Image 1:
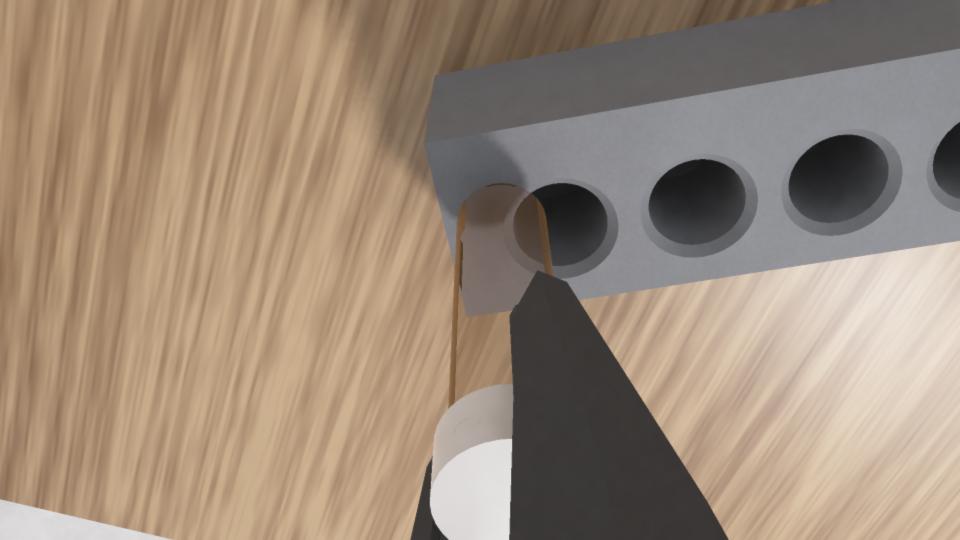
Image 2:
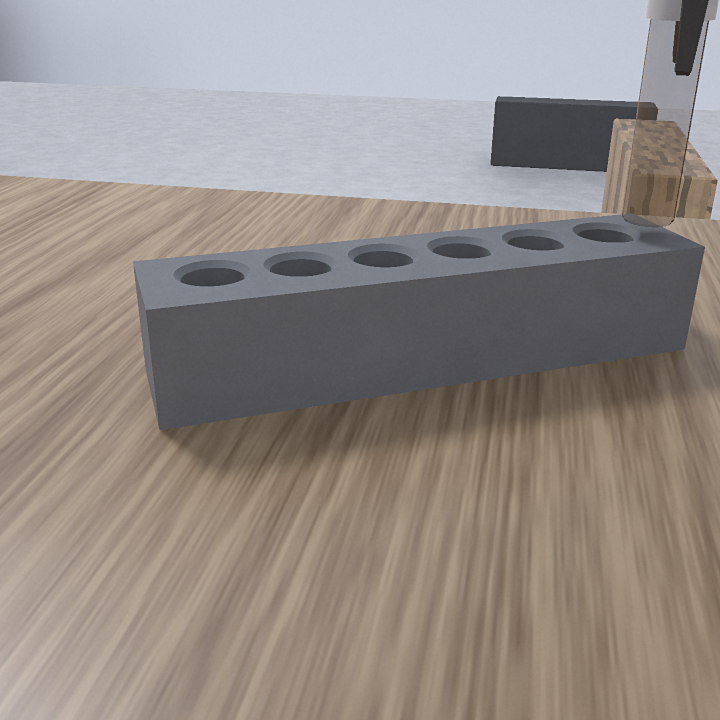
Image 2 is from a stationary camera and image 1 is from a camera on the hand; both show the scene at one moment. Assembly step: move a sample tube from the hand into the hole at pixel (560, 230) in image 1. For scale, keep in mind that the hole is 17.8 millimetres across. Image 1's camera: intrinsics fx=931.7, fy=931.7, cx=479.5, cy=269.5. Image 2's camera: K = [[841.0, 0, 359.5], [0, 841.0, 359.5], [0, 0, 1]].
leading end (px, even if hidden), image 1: (501, 221)
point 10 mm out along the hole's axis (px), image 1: (564, 257)
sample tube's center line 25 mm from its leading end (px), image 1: (504, 295)
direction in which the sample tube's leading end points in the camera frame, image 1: [0.00, -0.51, 0.86]
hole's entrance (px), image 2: (606, 232)
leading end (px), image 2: (647, 220)
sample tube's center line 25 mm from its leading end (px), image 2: (660, 140)
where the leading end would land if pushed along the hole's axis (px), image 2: (645, 235)
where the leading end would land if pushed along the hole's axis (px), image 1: (501, 208)
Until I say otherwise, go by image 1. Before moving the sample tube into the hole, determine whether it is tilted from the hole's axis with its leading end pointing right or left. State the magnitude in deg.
1° left
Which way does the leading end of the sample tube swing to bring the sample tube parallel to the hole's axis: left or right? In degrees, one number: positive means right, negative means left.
1
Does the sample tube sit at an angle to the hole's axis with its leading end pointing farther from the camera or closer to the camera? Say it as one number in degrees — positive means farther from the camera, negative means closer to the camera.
1
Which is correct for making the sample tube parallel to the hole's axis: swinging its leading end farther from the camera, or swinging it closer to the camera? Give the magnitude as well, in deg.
1° closer
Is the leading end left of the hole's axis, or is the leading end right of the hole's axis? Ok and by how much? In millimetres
10.7 mm left
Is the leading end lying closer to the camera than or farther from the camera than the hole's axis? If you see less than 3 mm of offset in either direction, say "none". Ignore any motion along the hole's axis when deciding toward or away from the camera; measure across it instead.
closer
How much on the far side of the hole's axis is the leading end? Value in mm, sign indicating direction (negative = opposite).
-5.6
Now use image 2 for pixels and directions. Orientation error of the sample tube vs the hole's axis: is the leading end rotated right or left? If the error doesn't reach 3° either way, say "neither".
neither
